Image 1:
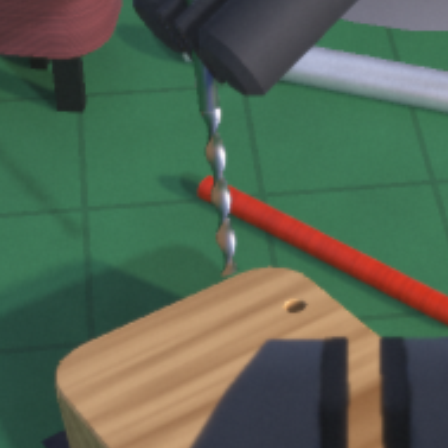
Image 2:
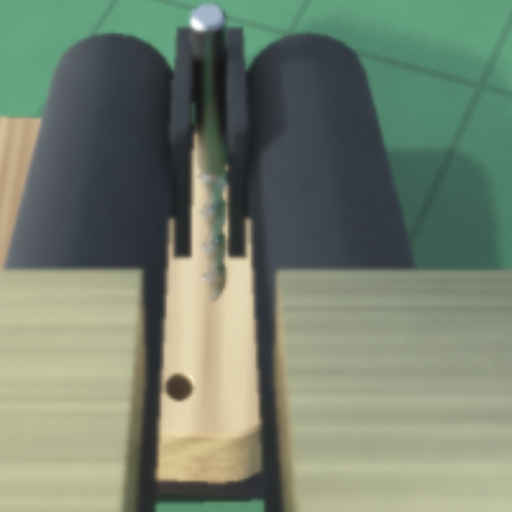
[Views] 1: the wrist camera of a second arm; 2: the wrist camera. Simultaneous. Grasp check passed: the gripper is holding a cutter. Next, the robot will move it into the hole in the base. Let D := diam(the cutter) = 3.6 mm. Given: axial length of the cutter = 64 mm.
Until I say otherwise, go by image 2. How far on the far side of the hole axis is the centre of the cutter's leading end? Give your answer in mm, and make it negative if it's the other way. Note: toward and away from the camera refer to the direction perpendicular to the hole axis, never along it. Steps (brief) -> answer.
Image 2: leading end at (214, 290), hole at (179, 386)
Image 1: leading end at (229, 271), hole at (295, 305)
Let g be the gap along the axis, d the offset away from image 2's camera, and s the offset to the right in image 2
s ≈ 5.3 mm
In image 2 it looks 13.1 mm out along the axis: 0.38 g + 0.92 d - 0.04 s = 13.1
In image 1 it looks 7.8 mm out along the axis: 0.8 g - 0.32 d + 0.51 s = 7.8
Solving: g = 10.4 mm, d = 10.2 mm
=> 10.2

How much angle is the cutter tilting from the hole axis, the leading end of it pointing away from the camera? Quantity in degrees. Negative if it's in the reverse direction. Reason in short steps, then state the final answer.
Leading end at (214, 290)
50 mm back along its center line: (209, 91)
If it were straight, that would be at (215, 83)
The difference has a component of 8.0 px towards the camera
At about 7.34 px/mm, that's 8.0 / 7.34 = 1.1 mm
Its back end leans asin(1.1 / 50) = 1° that way, so its leading end points away from the camera
=> 1

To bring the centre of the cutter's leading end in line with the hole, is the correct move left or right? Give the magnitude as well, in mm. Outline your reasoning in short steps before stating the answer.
Leading end at (214, 290), hole at (179, 386)
Gap along the axis ≈ 10.4 mm
Pushed straight in, it lands at (214, 322)
Its miss has a component of 35.6 px right
Scale that way ≈ 6.73 px/mm
Offset = 35.6 / 6.73 = 5.3 mm
=> Left, 5.3 mm
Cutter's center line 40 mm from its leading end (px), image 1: (206, 82)
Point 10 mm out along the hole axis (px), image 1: (289, 263)
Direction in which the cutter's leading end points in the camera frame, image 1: [0.05, 0.82, 0.56]
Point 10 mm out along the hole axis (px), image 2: (178, 358)
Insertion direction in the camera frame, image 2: [0.00, 0.60, 0.80]
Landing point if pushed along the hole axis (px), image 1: (236, 316)
